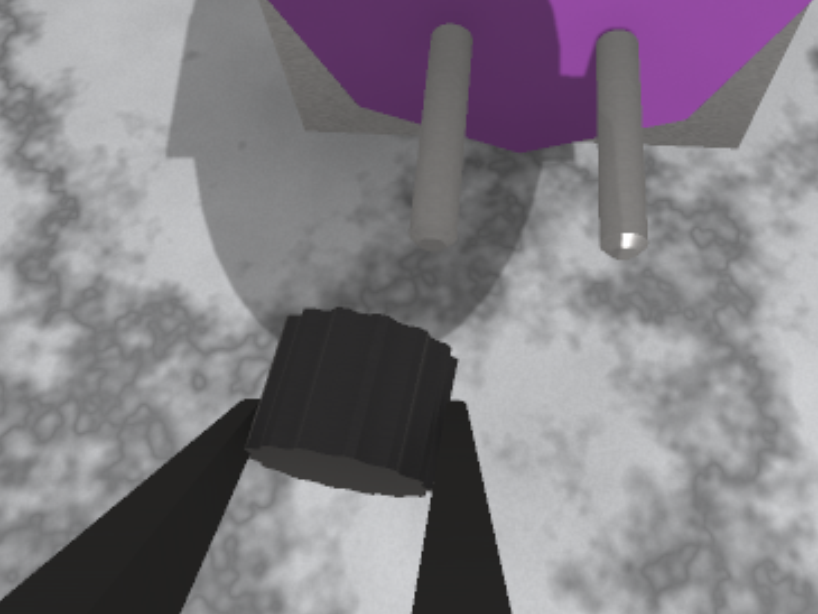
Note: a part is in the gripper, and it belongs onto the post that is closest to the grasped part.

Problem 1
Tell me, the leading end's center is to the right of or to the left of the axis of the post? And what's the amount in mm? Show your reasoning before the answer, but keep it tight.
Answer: Leading end at [371, 345], post at [432, 245]
Gap along the axis ≈ 19.1 mm
Pushed straight on, it lands at [385, 242]
Its miss has a component of 47.1 px left
Scale that way ≈ 5.8 px/mm
Offset = 47.1 / 5.8 = 8.1 mm
Final answer: Left, 8.1 mm

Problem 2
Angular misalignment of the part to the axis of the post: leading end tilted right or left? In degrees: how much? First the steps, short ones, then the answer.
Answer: Leading end at [371, 345]
20 mm back along its center line: [340, 467]
If it were straight, that would be at [355, 469]
The difference has a component of 15.9 px left
At about 6.73 px/mm, that's 15.9 / 6.73 = 2.4 mm
Its tail end leans asin(2.4 / 20) = 7° that way, so its leading end points right
Final answer: Right, 7 degrees
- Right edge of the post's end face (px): [445, 246]
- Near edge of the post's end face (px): [433, 238]
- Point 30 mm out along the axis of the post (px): [415, 414]
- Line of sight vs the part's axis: 71 degrees
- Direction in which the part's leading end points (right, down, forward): [0.17, -0.88, 0.44]
